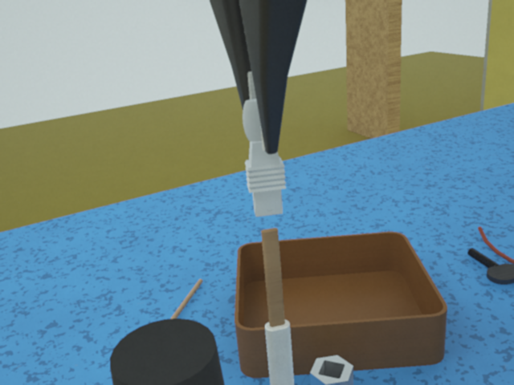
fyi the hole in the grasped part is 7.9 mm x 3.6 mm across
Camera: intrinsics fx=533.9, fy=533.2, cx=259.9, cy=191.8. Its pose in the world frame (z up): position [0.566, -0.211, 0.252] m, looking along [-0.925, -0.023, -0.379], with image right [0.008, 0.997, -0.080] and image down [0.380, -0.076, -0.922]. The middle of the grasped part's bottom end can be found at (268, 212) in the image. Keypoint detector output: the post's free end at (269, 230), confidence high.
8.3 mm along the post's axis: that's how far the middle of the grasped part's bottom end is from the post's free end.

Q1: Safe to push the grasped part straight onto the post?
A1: Not yet. Twist the grasped part 6° counterclockwise, as seen from its top. Then push it straight on.

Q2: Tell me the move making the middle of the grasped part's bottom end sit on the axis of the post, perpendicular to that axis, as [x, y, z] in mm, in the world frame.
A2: [0.2, -0.1, 0.0]

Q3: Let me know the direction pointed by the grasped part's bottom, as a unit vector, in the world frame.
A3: [0.00, 0.00, -1.00]

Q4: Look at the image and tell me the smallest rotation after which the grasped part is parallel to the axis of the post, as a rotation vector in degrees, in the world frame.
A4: [0, 0, 0]

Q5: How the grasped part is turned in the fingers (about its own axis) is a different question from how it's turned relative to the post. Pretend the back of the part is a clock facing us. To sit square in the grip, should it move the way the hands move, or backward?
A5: It should move backward, 12°.

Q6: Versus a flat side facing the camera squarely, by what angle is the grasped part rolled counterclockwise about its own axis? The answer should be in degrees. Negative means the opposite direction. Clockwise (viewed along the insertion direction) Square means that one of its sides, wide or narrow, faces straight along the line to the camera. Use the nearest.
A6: +6

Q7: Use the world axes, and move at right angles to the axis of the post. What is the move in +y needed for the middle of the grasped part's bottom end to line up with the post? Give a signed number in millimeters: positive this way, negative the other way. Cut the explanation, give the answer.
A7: -0.1

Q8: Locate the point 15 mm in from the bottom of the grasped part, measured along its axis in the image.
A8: (265, 178)

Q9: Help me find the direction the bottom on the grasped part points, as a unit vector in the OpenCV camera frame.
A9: [0.08, 0.92, 0.38]

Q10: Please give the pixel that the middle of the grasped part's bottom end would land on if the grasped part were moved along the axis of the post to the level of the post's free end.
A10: (269, 230)

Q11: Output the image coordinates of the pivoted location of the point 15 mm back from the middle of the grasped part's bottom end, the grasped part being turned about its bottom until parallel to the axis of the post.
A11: (265, 178)

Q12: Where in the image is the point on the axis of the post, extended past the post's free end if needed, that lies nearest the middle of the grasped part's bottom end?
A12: (268, 212)
